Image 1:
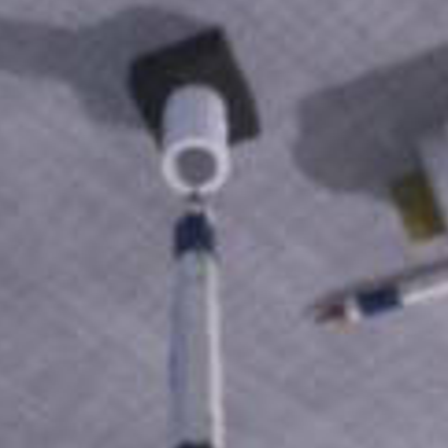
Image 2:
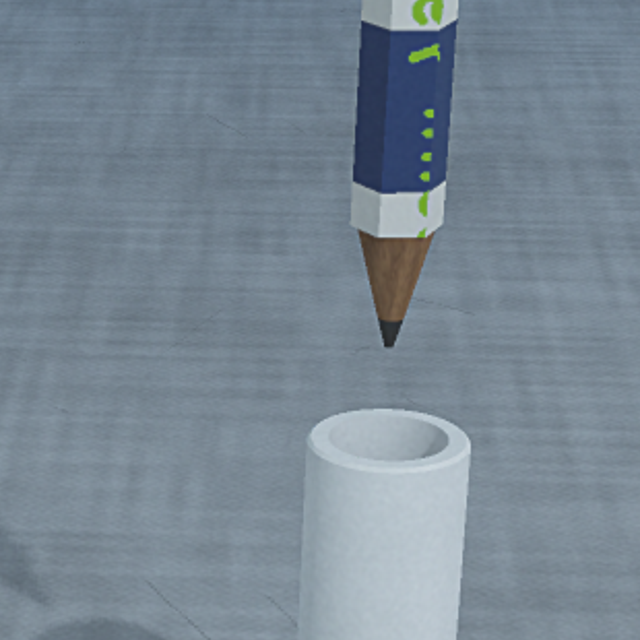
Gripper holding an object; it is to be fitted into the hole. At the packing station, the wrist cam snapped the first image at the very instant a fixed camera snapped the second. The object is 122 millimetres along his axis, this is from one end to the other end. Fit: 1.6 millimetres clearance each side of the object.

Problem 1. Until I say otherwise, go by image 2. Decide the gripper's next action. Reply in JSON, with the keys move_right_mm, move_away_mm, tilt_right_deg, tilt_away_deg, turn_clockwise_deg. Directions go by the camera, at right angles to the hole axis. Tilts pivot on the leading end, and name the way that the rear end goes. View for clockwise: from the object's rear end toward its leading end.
{"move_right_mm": 0.5, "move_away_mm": 0.5, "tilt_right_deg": 0, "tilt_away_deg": 0, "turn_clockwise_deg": 0}
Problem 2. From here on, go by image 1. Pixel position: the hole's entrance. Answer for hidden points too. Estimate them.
(194, 167)
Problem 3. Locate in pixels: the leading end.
(194, 189)
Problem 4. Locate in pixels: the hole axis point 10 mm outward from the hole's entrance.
(194, 186)
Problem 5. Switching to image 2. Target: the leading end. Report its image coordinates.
(388, 346)
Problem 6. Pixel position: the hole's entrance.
(388, 437)
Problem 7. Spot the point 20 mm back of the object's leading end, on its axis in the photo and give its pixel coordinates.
(401, 149)
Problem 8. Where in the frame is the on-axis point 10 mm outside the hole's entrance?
(394, 344)
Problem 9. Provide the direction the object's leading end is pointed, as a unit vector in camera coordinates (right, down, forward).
[0.02, 0.89, 0.46]
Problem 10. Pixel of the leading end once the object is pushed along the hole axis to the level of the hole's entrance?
(383, 439)
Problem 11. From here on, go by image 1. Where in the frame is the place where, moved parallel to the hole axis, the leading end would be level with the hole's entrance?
(194, 169)
